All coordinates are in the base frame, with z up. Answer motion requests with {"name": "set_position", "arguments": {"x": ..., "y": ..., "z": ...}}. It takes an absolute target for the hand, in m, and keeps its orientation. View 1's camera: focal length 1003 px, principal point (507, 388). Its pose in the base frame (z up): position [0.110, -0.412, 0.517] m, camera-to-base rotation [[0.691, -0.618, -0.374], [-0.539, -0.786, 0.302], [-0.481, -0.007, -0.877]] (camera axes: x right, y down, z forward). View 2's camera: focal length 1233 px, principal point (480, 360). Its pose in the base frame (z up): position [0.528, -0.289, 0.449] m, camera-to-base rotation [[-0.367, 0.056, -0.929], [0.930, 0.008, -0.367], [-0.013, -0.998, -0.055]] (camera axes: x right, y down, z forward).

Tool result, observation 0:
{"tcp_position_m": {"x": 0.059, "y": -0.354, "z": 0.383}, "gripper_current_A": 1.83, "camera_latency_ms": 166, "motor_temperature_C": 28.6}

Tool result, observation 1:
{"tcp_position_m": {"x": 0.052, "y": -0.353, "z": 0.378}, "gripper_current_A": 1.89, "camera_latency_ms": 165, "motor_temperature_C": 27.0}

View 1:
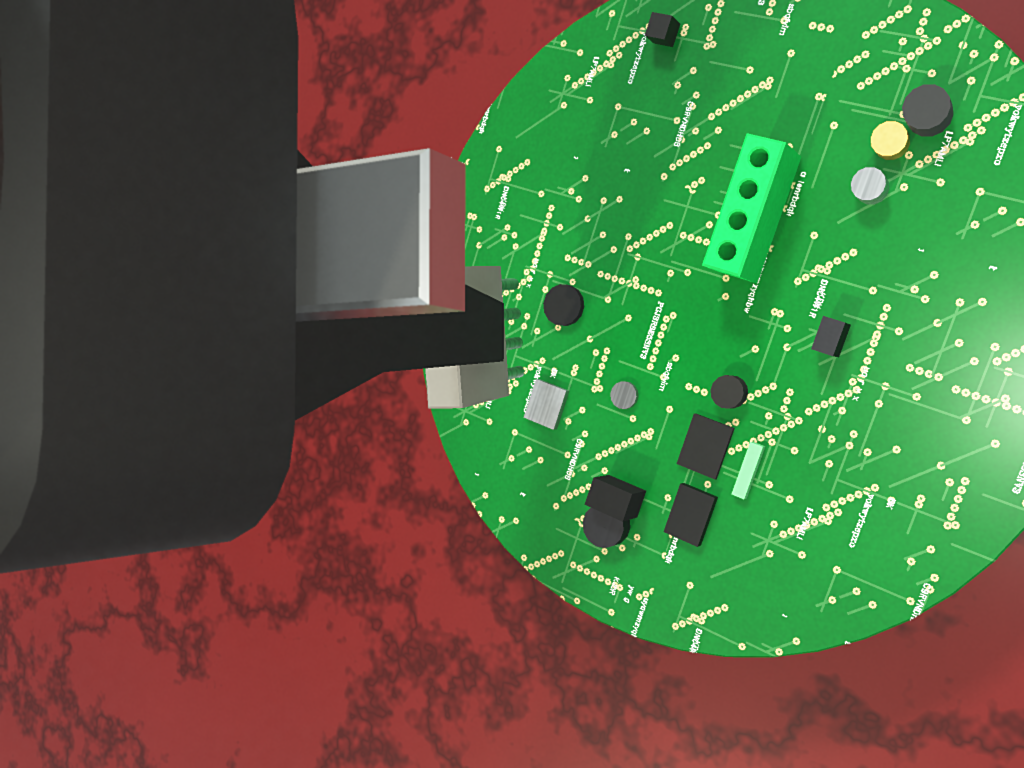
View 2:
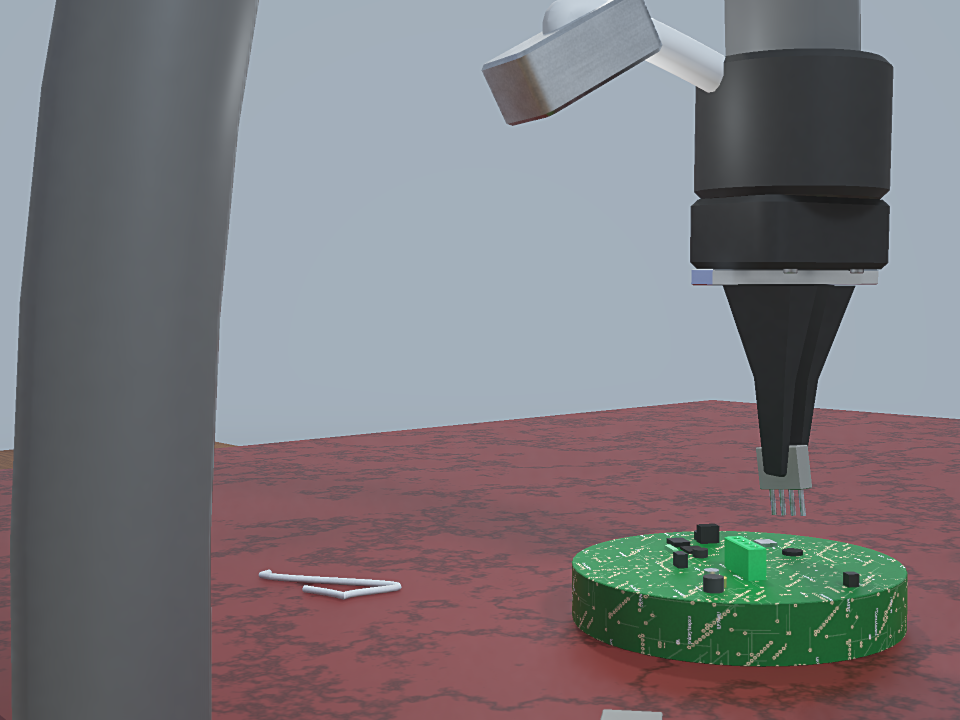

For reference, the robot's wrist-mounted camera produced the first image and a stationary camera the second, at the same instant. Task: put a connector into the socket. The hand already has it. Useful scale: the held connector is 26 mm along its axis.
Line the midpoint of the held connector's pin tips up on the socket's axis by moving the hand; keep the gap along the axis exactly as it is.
{"name": "set_position", "arguments": {"x": 0.094, "y": -0.363, "z": 0.378}}

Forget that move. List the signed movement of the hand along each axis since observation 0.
{"x": -0.007, "y": 0.001, "z": -0.005}

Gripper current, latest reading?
1.89 A

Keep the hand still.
{"name": "set_position", "arguments": {"x": 0.052, "y": -0.353, "z": 0.378}}
